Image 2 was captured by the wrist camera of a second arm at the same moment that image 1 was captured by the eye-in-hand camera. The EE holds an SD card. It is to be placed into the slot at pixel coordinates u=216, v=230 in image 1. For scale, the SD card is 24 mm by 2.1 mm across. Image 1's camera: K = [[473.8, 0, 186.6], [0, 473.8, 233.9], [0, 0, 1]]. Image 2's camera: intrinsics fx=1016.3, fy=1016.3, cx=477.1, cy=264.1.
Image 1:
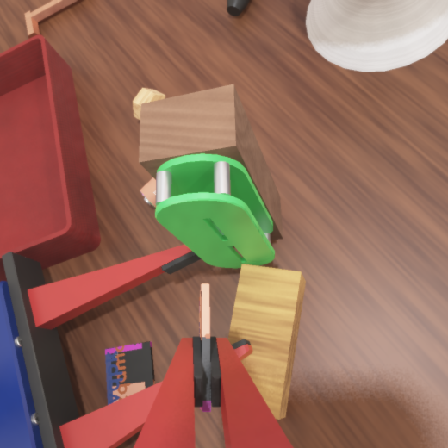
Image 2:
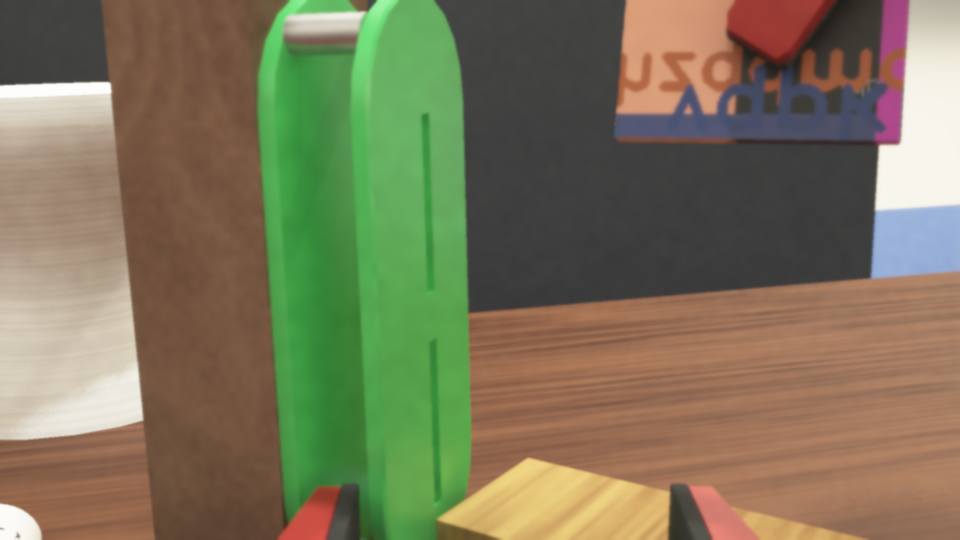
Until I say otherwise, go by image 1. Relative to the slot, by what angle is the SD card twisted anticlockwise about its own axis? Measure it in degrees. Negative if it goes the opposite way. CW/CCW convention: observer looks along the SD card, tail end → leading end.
-19

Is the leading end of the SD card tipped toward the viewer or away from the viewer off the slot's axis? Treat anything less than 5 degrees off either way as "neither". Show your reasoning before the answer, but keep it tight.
If it were straight, the SD card would be seen about 78° from end-on
It's seen about 78° from end-on
Its tail end leans 78 - 78 = 0°
=> neither

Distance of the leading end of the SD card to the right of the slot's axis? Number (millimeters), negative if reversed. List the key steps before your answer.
Leading end at (203,292), slot at (216,230)
Gap along the axis ≈ 26.3 mm
Pushed straight in, it lands at (202,208)
Its miss has a component of 13.6 px to the left
Scale that way ≈ 3.06 px/mm
Offset = 13.6 / 3.06 = 4.4 mm
=> -4.4

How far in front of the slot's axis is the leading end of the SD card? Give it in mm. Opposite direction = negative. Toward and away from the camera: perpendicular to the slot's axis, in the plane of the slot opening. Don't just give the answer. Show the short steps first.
Image 1: leading end at (203,292), slot at (216,230)
Image 2: leading end at (624,43), slot at (428,204)
Let g be the gap along the axis, d the offset away from image 1's camera, and s the offset to the right in image 1
s ≈ -4.4 mm
In image 1 it looks 18.0 mm out along the axis: 0.94 g + 0.33 d = 18.0
In image 2 it looks -20.6 mm across the axis (down is positive): 0.99 d + 0.11 s = -20.6
Solving: g = 26.3 mm, d = -20.3 mm
=> +20.3

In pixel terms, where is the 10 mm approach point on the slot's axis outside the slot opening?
(217,258)

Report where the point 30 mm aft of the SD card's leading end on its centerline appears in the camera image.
(205,402)

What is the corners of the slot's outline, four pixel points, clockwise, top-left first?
(202,218), (210,218), (229,240), (222,241)

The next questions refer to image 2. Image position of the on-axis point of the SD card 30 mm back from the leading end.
(887,38)

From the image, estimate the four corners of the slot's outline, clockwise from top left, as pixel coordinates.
(421,114), (429,112), (434,290), (427,294)

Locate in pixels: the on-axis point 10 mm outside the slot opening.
(498,207)

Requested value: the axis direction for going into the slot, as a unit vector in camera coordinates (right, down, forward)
[-0.93, -0.06, 0.35]

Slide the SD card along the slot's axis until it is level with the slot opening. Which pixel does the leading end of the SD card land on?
(427,47)
